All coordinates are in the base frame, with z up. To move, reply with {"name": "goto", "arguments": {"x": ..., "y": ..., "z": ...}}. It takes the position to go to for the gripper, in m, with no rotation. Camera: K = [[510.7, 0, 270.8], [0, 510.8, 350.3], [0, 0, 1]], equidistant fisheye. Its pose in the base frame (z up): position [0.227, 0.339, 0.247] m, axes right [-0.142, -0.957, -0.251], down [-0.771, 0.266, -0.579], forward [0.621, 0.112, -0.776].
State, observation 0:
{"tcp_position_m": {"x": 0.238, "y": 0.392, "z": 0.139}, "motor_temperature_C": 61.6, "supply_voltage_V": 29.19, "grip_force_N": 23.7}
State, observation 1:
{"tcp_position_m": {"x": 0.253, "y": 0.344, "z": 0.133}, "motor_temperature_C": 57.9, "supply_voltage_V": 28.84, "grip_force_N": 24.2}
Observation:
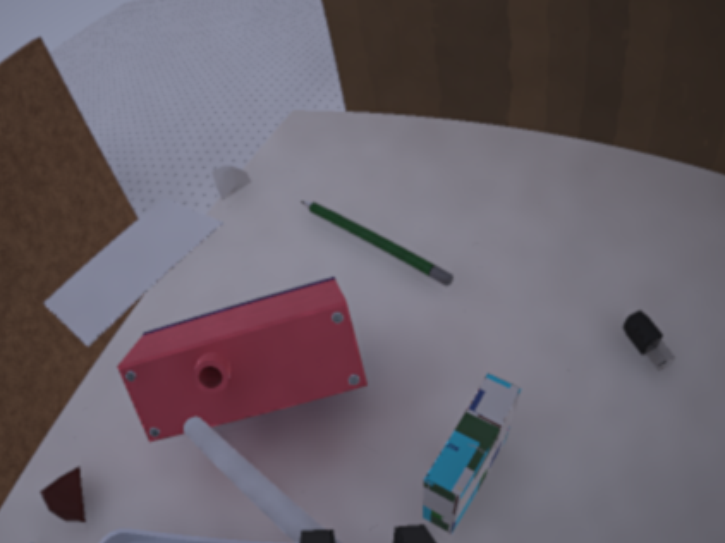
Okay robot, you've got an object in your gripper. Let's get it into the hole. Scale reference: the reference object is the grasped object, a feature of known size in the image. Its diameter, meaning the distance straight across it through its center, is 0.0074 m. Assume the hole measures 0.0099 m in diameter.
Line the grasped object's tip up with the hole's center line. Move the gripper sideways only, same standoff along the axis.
{"name": "goto", "arguments": {"x": 0.253, "y": 0.344, "z": 0.133}}

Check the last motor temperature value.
57.9 C

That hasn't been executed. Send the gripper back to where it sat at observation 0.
{"name": "goto", "arguments": {"x": 0.238, "y": 0.392, "z": 0.139}}

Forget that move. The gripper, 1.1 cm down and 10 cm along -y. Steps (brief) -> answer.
Now at {"x": 0.253, "y": 0.344, "z": 0.133}
Move by {"x": 0.000, "y": -0.100, "z": -0.011}
x: 0.253 + 0.000 = 0.253
y: 0.344 - 0.100 = 0.244
z: 0.133 - 0.011 = 0.122
Final answer: {"name": "goto", "arguments": {"x": 0.253, "y": 0.244, "z": 0.122}}
